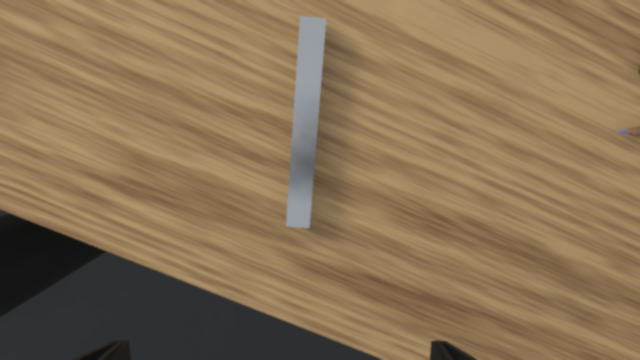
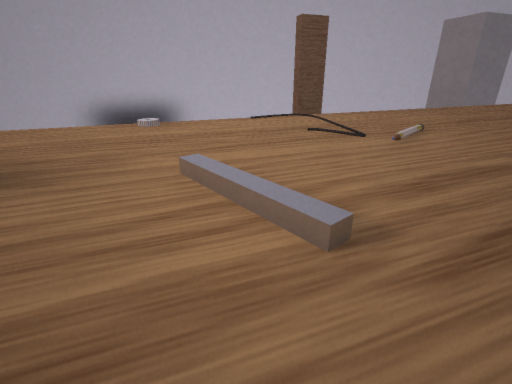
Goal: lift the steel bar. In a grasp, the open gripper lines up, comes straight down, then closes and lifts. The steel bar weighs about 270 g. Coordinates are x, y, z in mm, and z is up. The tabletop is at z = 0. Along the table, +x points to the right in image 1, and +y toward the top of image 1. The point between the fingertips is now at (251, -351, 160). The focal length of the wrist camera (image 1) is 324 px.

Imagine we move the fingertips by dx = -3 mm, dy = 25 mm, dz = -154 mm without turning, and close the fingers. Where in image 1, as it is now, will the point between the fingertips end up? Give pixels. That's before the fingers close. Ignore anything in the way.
(299, 176)

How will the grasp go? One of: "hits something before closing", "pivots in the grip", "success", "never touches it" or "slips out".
success
